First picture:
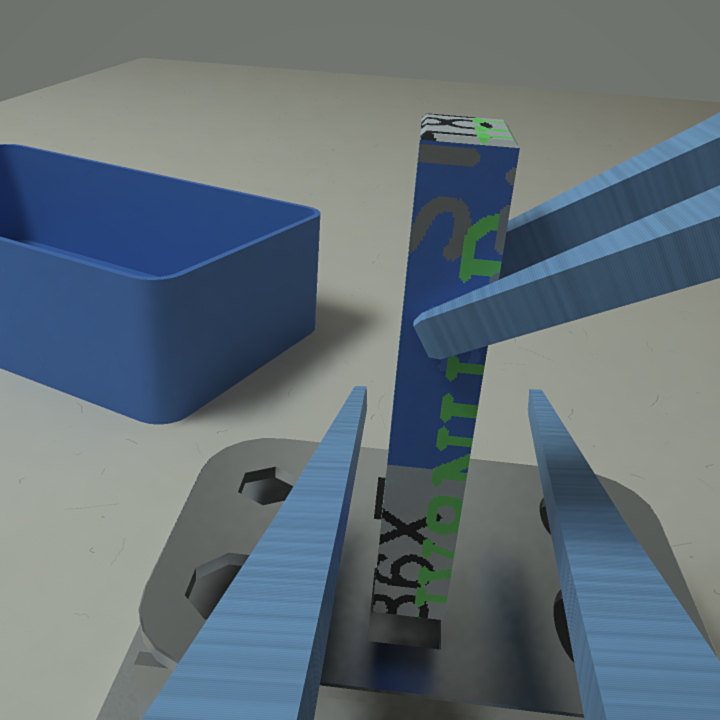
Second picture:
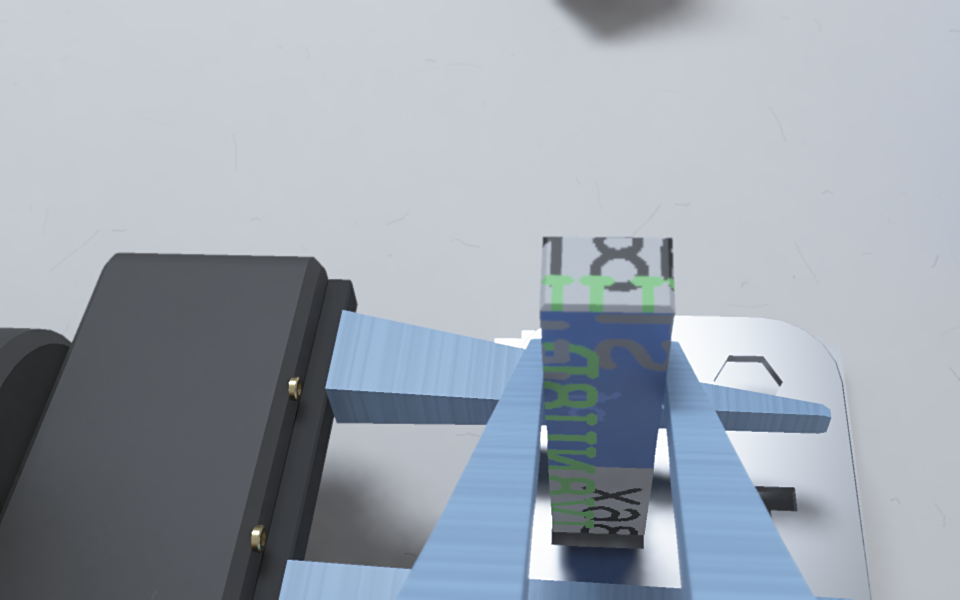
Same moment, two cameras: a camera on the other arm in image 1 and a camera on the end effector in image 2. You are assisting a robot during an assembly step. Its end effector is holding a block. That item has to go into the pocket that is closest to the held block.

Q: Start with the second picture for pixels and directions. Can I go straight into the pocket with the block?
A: Yes. It's lined up and straight, so push it straight in.
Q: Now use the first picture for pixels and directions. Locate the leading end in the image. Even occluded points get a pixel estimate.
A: [408, 582]
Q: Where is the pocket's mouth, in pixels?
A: [405, 606]
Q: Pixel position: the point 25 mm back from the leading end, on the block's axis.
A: [422, 478]
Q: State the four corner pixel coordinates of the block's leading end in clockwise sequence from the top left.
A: [382, 548], [438, 555], [439, 619], [376, 612]
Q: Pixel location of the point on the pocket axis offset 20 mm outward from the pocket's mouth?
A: [416, 527]
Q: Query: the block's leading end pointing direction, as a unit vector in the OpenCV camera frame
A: [-0.07, 0.89, 0.45]
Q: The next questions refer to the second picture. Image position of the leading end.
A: [598, 505]
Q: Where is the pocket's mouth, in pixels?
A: [597, 516]
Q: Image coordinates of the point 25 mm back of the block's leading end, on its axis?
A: [600, 454]
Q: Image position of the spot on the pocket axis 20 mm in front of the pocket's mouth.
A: [598, 478]
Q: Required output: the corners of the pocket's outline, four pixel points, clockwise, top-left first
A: [552, 484], [643, 487], [643, 548], [550, 545]
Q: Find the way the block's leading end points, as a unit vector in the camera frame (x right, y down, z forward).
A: [0.08, 0.55, 0.83]
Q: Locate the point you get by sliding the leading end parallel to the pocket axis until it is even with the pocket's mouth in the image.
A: [597, 516]
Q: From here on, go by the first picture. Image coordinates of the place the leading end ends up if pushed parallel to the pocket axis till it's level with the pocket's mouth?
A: [405, 605]
